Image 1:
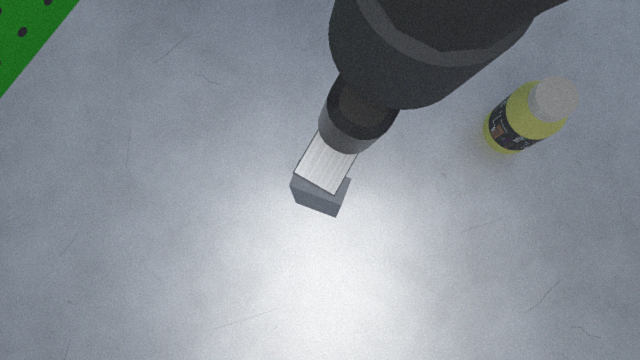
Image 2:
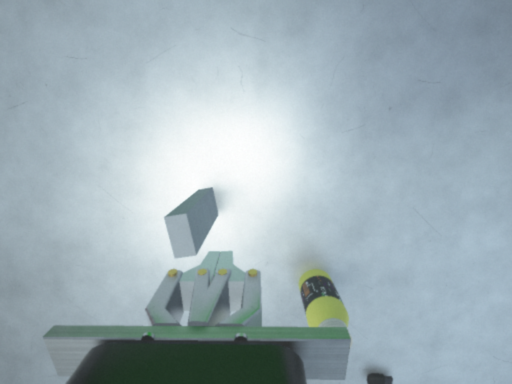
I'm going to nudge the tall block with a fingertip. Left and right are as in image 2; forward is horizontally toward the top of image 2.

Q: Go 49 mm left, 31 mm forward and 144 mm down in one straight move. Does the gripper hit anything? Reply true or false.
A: true
